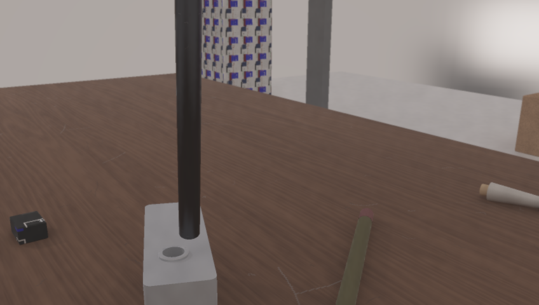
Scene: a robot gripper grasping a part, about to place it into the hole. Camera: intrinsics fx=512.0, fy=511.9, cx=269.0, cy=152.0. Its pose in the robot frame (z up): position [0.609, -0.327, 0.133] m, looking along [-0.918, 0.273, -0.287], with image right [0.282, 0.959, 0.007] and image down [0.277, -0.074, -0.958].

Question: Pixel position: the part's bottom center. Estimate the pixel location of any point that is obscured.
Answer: (189, 232)

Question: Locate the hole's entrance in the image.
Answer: (173, 251)

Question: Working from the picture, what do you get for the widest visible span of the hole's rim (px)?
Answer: 22 px

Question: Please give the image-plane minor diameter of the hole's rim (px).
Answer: 10 px

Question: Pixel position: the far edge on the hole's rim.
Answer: (173, 246)

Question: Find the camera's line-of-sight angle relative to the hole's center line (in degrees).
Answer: 63 deg

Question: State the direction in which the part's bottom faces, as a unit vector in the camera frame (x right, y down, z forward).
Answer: [-0.08, 0.83, 0.54]

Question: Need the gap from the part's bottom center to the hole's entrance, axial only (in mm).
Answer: 9.4 mm

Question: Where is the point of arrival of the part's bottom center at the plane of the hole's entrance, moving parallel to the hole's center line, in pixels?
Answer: (190, 254)

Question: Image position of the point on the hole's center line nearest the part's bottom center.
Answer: (172, 229)

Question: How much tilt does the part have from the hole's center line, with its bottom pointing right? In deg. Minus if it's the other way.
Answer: -1

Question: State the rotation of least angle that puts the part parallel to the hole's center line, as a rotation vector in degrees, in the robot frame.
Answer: [0, -17, 0]

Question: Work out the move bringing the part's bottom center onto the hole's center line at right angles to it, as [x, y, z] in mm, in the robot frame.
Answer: [-4.2, -5.9, 0.0]

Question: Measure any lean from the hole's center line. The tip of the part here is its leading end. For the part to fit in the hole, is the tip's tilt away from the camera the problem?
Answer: Yes

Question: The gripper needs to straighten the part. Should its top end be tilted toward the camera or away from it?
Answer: away

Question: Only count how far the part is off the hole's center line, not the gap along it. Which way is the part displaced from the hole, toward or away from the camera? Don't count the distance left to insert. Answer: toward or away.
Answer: toward

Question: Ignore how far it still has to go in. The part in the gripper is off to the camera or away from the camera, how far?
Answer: To the camera, 3.5 mm.

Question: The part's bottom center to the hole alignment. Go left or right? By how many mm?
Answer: left, 6.3 mm

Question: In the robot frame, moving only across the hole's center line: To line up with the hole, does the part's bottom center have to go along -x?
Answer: yes

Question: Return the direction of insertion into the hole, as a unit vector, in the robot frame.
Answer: [0.00, 0.00, -1.00]

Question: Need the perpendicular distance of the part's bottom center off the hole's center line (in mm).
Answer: 7.2 mm
